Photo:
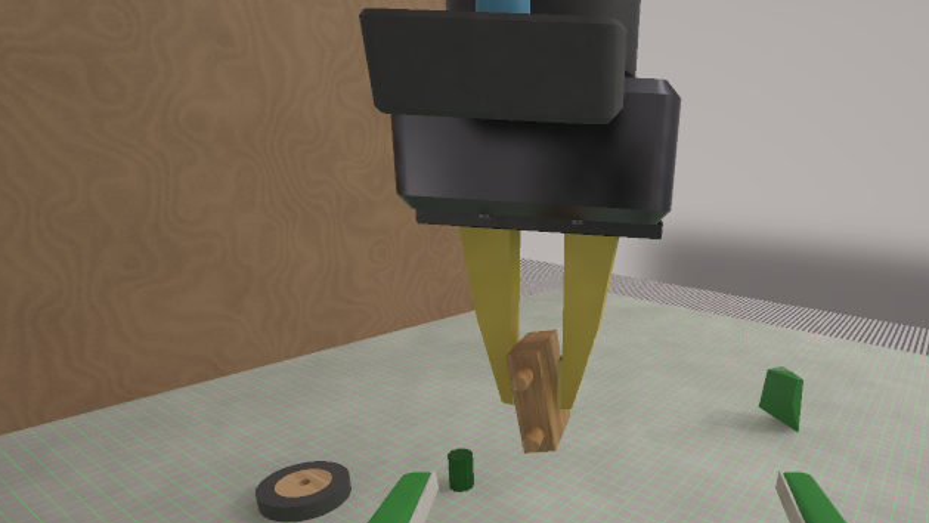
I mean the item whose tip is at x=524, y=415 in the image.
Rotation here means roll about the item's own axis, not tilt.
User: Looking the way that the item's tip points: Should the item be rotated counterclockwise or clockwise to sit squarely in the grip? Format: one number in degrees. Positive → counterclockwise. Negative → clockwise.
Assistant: 11
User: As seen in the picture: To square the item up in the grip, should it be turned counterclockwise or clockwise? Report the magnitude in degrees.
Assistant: clockwise, 11°
